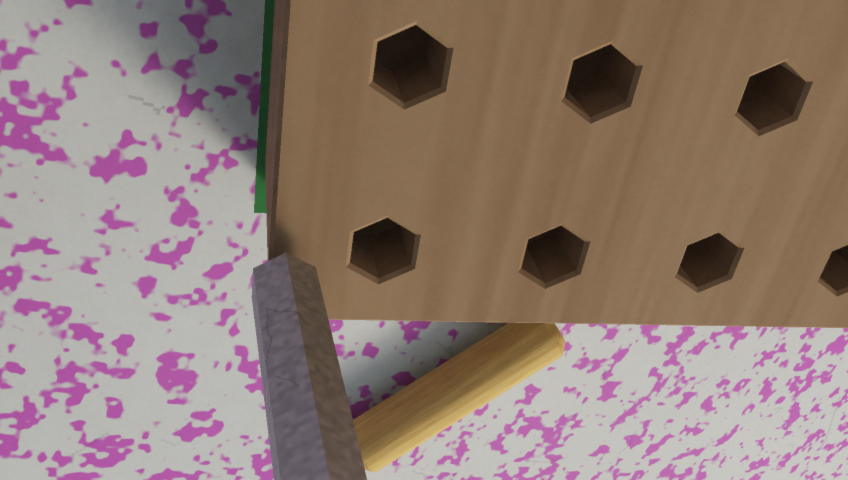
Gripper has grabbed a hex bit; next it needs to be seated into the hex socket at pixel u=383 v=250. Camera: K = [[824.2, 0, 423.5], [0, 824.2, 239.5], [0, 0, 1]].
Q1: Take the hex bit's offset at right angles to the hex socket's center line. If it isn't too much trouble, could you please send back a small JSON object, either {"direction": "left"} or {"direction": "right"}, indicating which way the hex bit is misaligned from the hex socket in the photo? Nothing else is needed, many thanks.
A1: {"direction": "left"}
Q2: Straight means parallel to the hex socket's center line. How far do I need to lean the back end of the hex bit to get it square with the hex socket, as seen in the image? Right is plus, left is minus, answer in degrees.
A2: -4°
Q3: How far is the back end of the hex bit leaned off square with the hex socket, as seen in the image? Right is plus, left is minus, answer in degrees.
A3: 4°
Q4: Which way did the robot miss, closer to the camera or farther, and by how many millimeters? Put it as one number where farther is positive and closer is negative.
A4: +0.9 mm
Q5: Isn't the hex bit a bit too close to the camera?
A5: No
